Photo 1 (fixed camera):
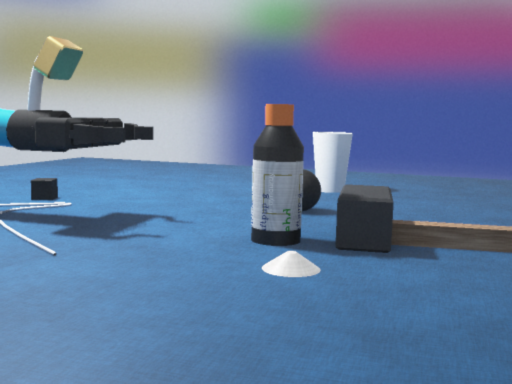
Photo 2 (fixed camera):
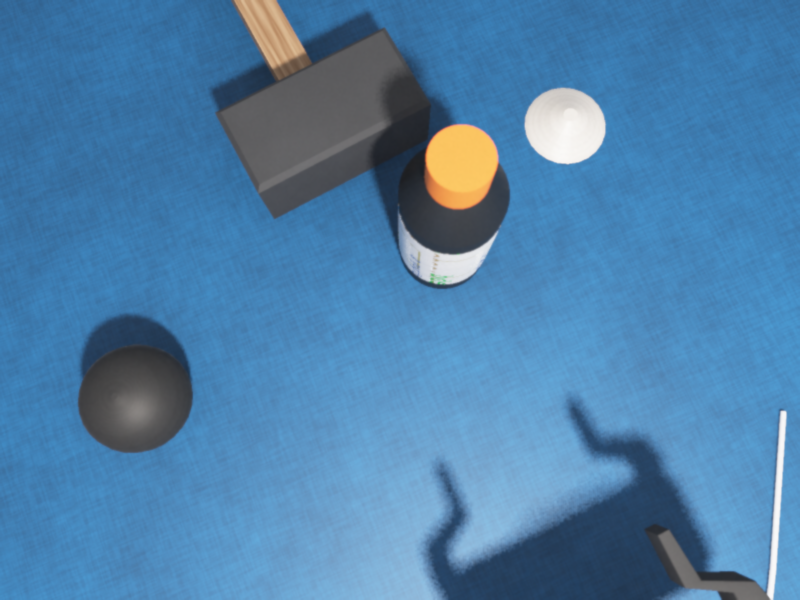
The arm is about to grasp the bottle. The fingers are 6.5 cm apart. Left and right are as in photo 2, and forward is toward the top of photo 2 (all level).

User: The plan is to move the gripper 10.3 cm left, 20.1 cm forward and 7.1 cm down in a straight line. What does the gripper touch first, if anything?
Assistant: The bottle
